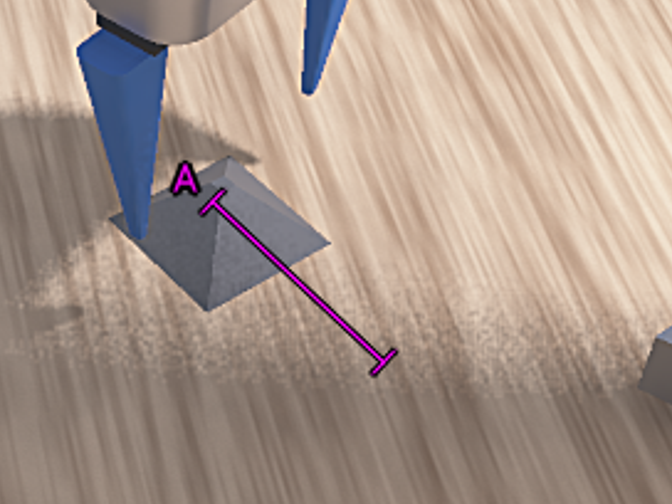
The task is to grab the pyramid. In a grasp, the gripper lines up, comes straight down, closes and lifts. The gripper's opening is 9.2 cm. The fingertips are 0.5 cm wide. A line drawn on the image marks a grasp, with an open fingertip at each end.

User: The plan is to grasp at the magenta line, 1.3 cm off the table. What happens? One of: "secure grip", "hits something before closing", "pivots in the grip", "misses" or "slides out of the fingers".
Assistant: hits something before closing
